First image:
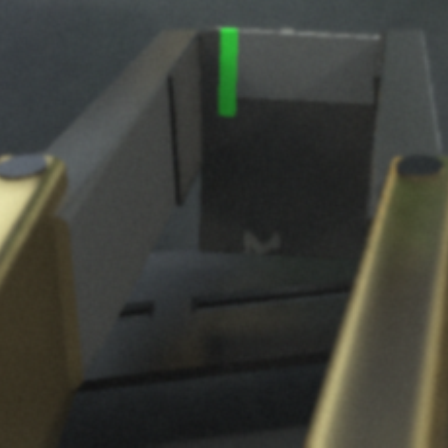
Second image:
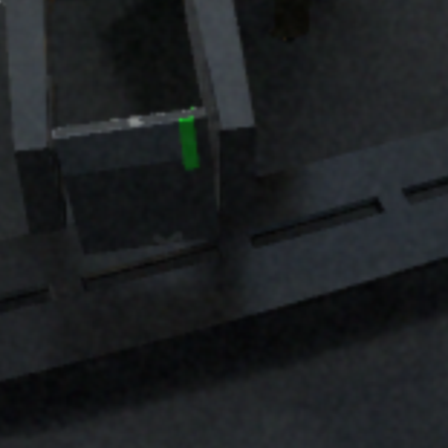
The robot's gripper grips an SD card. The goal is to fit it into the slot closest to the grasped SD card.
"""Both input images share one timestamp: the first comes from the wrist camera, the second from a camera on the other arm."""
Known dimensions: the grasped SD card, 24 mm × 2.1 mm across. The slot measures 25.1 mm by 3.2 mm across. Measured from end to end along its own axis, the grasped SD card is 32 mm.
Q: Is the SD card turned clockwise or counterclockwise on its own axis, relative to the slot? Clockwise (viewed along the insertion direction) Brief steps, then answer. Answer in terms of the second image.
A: Across its lower end, its midline runs from (83, 251) to (218, 231)
Matched to the slot, that would run from (85, 261) to (215, 221)
So it's rolled about 11° clockwise
So: clockwise
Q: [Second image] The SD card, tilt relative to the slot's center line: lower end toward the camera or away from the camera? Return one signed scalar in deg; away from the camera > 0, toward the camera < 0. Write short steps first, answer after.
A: If it were straight, the SD card would be seen about 43° from end-on
It's seen about 36° from end-on
Its rear end leans 43 - 36 = 7° toward the camera, so its lower end points away from the camera
So: +7
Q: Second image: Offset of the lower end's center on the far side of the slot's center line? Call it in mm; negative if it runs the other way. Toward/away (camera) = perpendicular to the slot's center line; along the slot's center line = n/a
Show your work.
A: The second image: lower end at (151, 241), slot at (153, 265)
The first image: lower end at (284, 253), slot at (285, 294)
Let g be the gap along the axis, d the offset away from the second image's camera, and s the offset to the right in the second image
s ≈ 0.0 mm
In the second image it looks 4.2 mm out along the axis: 0.66 g + 0.75 d = 4.2
In the first image it looks 5.6 mm out along the axis: 0.87 g - 0.49 d + 0.09 s = 5.6
Solving: g = 6.4 mm, d = 0.0 mm
So: 0.0
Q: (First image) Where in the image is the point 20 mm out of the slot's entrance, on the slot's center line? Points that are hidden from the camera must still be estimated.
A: (280, 164)
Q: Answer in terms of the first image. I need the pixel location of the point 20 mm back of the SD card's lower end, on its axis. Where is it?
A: (289, 116)
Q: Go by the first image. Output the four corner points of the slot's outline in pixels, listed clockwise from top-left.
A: (196, 298), (369, 279), (373, 290), (195, 310)
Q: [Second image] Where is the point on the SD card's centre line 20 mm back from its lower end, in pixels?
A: (138, 170)
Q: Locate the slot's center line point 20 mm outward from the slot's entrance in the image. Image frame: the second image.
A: (146, 186)
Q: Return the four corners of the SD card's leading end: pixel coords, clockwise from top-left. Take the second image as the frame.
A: (83, 246), (218, 227), (219, 236), (83, 255)
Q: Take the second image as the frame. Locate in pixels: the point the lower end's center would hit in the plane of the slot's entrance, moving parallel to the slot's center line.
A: (153, 265)
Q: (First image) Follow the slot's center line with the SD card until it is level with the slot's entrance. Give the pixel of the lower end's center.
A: (285, 294)
